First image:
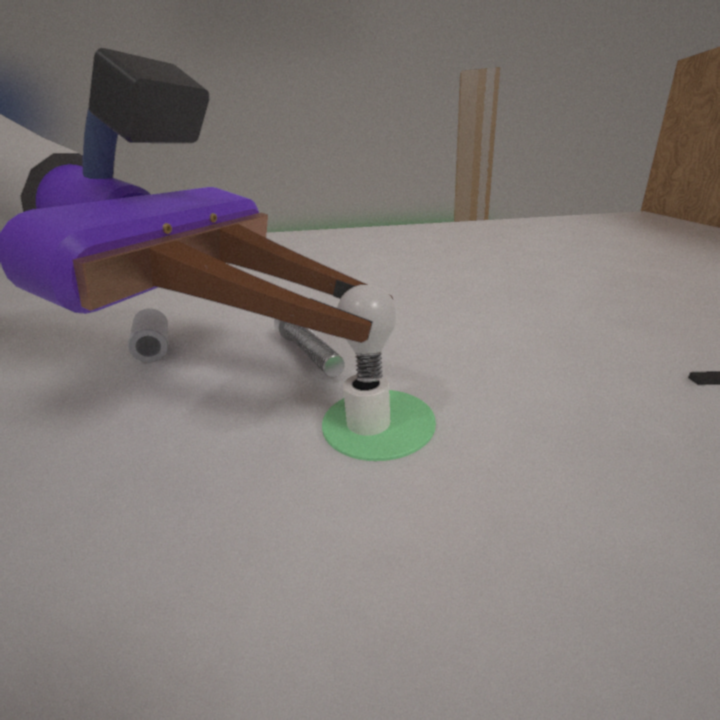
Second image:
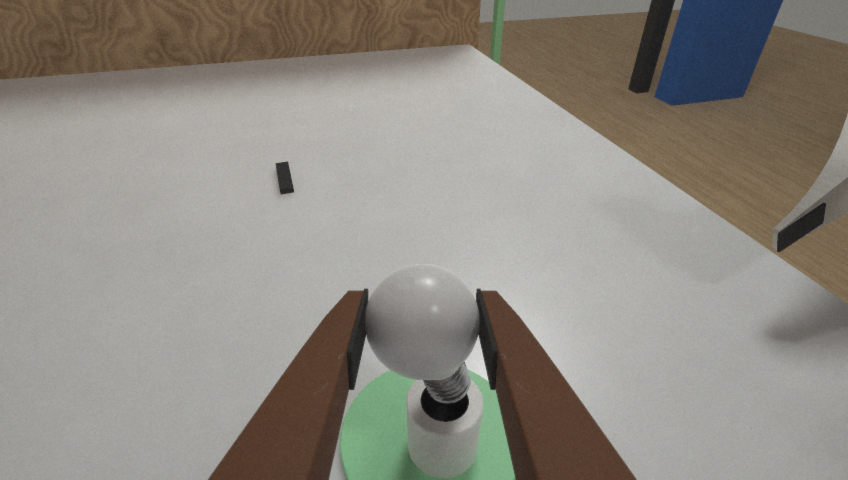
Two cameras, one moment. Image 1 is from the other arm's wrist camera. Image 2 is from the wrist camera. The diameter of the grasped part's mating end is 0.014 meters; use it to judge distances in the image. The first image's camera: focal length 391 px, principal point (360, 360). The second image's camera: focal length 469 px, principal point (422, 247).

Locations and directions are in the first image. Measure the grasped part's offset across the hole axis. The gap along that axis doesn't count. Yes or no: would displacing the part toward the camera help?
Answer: No

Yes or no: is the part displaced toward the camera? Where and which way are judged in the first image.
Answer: Yes

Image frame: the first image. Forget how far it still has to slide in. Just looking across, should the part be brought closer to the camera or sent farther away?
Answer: farther away

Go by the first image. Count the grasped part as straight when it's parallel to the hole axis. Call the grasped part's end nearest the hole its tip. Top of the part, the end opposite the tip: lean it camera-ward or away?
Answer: Camera-ward

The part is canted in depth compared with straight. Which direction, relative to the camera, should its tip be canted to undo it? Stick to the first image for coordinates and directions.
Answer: Away from the camera

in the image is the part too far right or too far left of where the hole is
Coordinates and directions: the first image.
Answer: too far right
